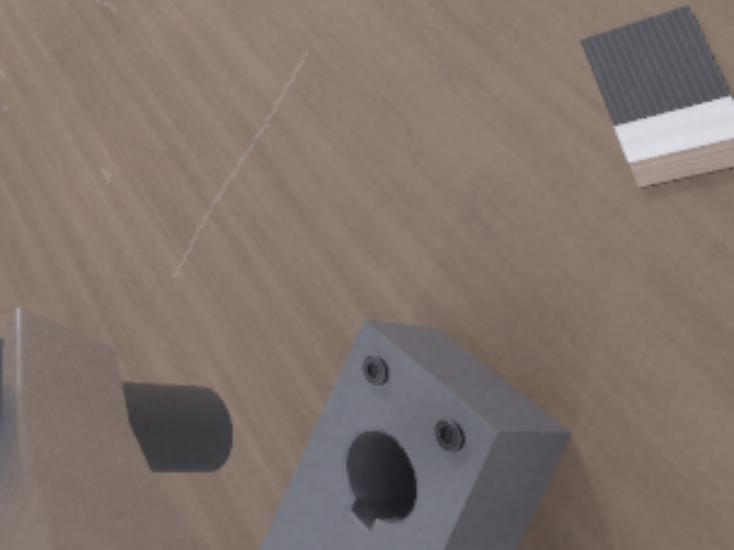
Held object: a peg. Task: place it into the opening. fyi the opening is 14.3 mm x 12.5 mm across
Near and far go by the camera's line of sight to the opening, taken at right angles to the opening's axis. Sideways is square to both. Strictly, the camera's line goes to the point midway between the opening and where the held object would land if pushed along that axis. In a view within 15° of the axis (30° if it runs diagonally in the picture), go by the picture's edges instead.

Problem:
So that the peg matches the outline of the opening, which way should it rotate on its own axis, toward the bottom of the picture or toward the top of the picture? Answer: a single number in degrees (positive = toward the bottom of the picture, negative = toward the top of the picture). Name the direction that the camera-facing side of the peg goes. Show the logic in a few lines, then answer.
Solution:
Across its tip, its midline runs from (185, 393) to (223, 465)
Matched to the opening, that would run from (180, 401) to (228, 457)
So it's rolled about 16° toward the bottom of the picture
So: -16

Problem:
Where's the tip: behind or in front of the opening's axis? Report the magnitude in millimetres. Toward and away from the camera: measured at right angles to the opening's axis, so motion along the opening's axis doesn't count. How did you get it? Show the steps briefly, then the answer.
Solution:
Tip at (203, 428), opening at (378, 475)
Gap along the axis ≈ 30.2 mm
Pushed straight in, it lands at (323, 431)
Its miss has a component of 47.3 px away from the viewer
Scale that way ≈ 5.19 px/mm
Offset = 47.3 / 5.19 = 9.1 mm
So: behind, 9.1 mm
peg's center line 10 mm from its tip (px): (158, 427)
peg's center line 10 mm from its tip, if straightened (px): (158, 427)
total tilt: 0°
